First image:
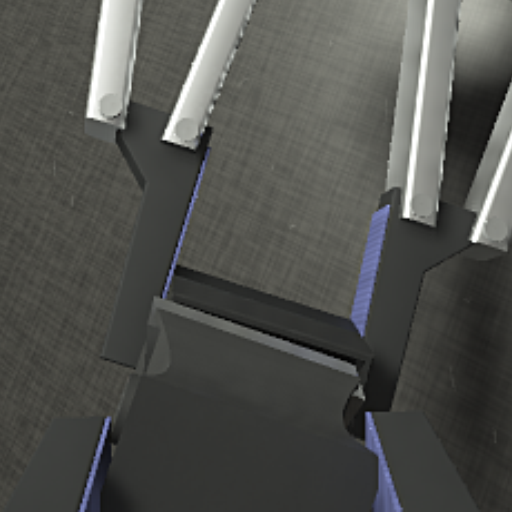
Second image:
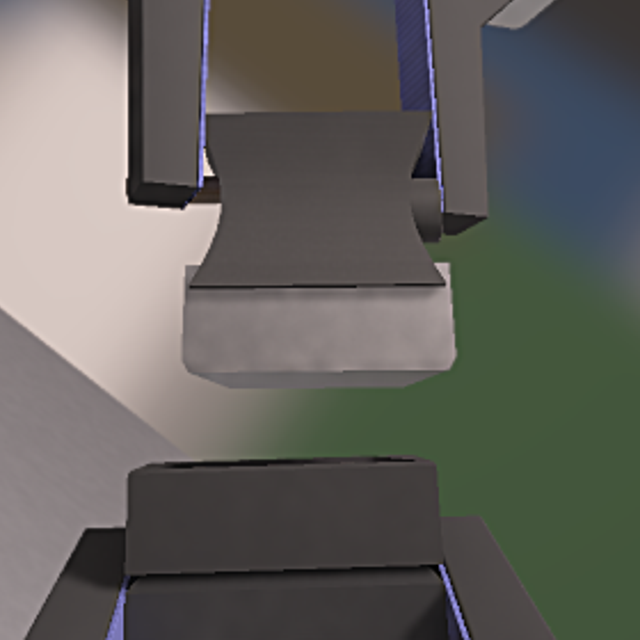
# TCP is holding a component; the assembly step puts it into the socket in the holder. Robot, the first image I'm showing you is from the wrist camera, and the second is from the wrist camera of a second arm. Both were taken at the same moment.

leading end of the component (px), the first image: (237, 376)
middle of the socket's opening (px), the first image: (256, 380)
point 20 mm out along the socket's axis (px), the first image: (267, 427)
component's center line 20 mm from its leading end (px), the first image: (238, 440)
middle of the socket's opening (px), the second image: (282, 461)
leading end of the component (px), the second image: (317, 380)
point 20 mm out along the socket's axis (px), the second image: (279, 299)
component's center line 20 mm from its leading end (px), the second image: (315, 226)
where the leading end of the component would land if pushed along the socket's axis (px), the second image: (320, 461)
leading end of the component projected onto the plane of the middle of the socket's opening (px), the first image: (234, 356)
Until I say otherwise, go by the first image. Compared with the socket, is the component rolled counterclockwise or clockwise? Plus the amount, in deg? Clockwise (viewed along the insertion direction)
clockwise, 1°
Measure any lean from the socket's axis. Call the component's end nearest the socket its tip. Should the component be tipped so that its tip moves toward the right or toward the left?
Its tip should move toward the left.
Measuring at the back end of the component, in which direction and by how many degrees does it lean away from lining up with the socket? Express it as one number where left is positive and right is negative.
+4°
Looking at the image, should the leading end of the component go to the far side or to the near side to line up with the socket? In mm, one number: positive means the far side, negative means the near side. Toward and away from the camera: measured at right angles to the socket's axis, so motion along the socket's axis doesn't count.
+4.5
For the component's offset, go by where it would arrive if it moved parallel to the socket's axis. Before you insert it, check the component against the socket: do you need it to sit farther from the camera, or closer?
Farther
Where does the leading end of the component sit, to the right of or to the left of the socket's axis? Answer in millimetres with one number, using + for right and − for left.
-2.9
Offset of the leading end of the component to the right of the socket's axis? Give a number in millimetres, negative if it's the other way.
-2.9
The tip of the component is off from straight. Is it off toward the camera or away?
toward
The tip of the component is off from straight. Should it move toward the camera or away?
away
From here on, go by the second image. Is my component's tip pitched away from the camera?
No.
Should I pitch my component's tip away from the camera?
Yes.
